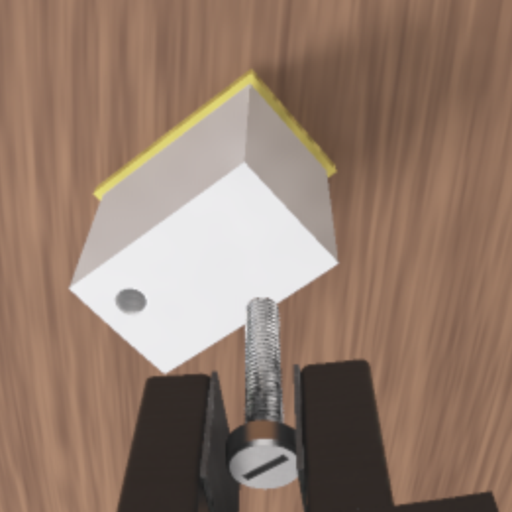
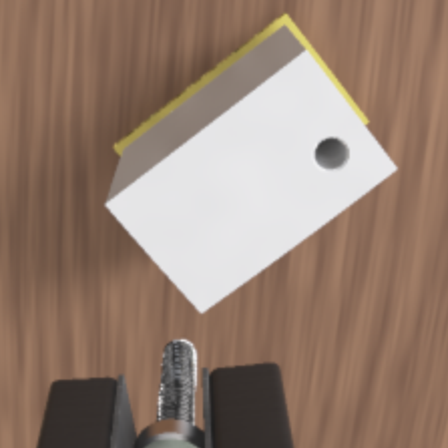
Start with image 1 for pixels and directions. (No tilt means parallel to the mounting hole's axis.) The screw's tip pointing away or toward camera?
toward

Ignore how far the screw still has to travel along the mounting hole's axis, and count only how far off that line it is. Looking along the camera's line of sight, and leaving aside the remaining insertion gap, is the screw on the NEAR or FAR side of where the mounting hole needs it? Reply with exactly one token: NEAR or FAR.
NEAR

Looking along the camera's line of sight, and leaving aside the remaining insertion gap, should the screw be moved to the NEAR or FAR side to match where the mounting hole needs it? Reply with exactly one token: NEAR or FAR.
FAR

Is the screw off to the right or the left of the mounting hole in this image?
The right
